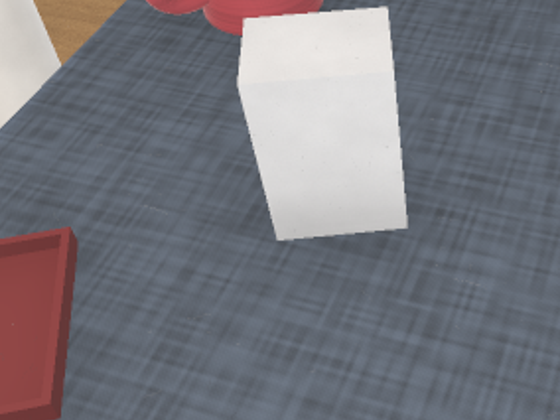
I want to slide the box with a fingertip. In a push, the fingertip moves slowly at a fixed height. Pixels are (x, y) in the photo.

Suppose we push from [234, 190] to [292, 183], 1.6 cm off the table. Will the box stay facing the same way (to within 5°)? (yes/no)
yes

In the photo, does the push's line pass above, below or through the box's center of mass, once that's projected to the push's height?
Through it

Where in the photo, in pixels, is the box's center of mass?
[330, 128]

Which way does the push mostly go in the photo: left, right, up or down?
right
